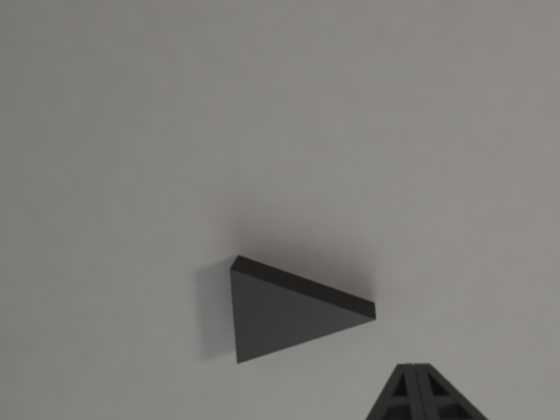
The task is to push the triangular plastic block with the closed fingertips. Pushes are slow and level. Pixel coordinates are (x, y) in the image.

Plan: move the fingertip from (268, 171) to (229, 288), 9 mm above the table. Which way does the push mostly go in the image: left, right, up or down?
down

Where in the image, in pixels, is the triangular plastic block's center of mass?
(283, 309)

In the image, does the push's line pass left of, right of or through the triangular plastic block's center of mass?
Left of it

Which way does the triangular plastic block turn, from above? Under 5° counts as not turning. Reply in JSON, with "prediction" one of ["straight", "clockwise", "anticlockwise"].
{"prediction": "anticlockwise"}
